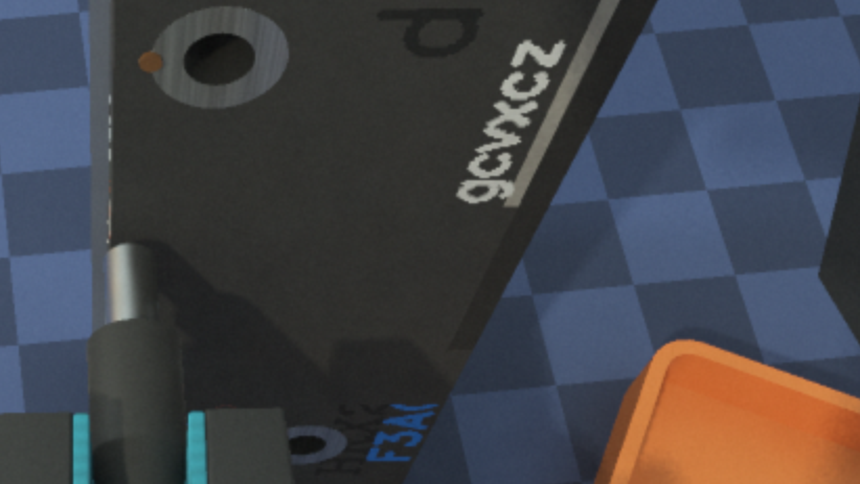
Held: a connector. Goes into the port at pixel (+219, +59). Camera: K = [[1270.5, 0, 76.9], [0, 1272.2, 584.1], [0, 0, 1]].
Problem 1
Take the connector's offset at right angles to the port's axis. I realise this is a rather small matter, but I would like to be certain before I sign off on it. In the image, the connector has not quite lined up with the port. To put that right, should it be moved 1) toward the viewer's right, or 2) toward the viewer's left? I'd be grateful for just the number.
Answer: 1
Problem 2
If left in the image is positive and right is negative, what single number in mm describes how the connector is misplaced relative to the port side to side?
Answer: +8.9 mm
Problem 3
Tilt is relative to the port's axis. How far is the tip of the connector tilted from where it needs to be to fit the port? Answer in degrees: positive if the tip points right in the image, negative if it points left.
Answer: -2°
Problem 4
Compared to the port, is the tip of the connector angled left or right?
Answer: Left.
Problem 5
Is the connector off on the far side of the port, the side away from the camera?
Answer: Yes
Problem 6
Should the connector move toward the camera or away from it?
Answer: toward
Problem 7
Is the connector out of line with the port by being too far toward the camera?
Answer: No
